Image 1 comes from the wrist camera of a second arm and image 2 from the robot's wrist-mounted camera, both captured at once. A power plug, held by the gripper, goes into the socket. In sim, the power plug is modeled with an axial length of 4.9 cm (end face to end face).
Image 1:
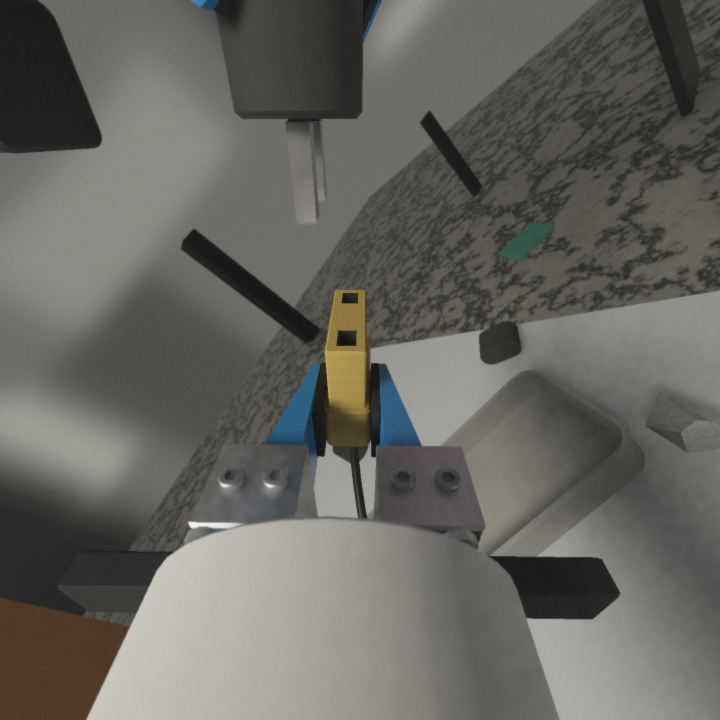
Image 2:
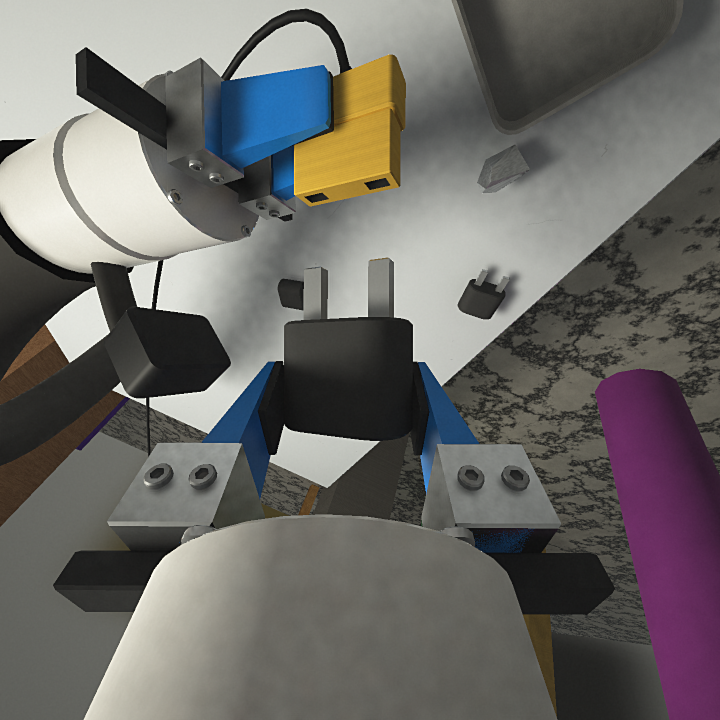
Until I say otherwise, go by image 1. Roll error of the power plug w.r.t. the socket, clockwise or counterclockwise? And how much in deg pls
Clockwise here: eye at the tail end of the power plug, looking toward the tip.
Counterclockwise, 1°

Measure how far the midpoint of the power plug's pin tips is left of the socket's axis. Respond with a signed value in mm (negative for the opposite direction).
7

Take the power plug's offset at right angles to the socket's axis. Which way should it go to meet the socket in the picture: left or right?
Right

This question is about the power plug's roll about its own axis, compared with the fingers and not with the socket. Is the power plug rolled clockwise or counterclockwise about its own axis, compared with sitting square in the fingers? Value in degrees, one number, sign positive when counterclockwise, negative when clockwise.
25

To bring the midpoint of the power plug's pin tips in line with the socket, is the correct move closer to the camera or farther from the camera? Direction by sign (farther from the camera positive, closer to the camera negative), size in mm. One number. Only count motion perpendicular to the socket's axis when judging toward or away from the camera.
-5

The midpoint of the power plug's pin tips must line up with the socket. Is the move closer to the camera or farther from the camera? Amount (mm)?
Closer, 5 mm

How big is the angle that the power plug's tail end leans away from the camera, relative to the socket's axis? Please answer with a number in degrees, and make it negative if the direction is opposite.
0
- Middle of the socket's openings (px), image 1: [348, 315]
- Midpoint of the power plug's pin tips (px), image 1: [314, 209]
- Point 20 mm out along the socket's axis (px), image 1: [346, 241]
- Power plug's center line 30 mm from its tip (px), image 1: [299, 30]
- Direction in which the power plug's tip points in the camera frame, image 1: [0.00, 0.80, 0.60]
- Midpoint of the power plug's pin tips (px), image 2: [346, 264]
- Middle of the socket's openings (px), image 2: [345, 191]
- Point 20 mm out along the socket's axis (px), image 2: [345, 253]
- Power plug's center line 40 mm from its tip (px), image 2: [346, 398]
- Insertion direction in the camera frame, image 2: [0.00, -1.00, -0.01]
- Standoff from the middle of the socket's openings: 26 mm
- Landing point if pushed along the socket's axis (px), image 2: [347, 176]
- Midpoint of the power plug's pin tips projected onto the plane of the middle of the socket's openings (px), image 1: [321, 308]
